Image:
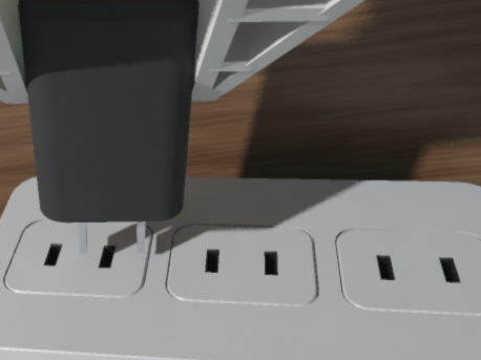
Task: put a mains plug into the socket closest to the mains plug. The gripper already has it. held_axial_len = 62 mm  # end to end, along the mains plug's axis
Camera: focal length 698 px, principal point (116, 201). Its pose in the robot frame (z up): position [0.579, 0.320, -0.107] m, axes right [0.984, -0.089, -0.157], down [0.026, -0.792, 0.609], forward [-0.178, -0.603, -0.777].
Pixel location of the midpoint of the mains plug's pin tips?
(112, 244)
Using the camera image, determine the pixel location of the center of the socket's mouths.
(80, 255)
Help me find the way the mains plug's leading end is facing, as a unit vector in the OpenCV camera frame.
[0.01, 0.74, 0.67]
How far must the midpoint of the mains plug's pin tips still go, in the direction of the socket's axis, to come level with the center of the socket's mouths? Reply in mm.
3.5 mm
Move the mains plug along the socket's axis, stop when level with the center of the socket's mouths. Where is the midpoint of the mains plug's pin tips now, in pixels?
(113, 256)
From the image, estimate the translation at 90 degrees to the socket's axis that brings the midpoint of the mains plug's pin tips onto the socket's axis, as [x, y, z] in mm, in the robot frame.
[-7.8, 0.0, 0.2]
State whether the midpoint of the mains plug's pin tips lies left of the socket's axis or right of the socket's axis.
right
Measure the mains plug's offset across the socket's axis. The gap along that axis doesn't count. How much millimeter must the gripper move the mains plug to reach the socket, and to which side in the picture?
7.5 mm to the left
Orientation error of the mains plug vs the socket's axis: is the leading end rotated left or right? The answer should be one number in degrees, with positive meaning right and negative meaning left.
-4.2
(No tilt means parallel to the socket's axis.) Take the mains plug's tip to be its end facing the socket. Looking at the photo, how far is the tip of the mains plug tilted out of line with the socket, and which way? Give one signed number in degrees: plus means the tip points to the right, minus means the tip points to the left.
-4.2°
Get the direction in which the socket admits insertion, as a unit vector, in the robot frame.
[0.00, -1.00, 0.00]
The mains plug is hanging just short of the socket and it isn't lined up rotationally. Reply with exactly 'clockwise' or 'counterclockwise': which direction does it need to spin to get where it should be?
clockwise
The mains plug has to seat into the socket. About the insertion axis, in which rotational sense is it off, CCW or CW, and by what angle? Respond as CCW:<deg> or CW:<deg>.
CCW:9.7
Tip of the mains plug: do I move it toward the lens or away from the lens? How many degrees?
Toward the lens, 5.7°
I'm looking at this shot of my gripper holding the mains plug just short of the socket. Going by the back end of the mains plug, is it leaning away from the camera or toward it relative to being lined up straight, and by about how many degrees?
Toward the camera, 5.7°
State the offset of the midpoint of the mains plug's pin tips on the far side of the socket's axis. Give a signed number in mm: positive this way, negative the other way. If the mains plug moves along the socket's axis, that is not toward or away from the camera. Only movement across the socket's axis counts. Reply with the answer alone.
-2.0
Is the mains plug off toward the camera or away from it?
toward
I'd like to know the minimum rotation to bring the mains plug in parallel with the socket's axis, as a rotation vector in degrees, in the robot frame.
[-4, 0, 6]
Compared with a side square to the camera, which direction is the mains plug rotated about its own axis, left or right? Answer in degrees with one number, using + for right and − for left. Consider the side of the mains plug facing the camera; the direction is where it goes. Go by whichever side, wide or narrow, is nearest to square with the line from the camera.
0.0
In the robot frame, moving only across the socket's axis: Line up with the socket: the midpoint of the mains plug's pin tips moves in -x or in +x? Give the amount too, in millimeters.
-x, 7.8 mm
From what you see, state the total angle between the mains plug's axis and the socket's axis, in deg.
7.1 deg
